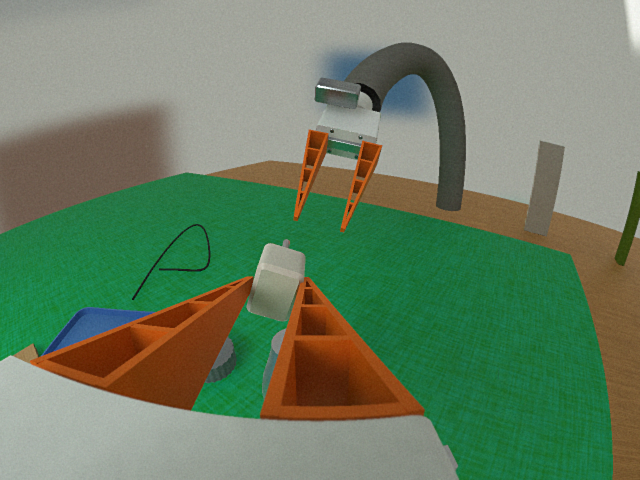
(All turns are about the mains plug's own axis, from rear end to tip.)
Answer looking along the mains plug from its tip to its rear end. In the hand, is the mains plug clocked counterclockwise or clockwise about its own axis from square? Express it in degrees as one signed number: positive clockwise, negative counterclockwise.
-19
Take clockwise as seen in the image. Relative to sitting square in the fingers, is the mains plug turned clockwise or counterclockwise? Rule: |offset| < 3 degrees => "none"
Clockwise
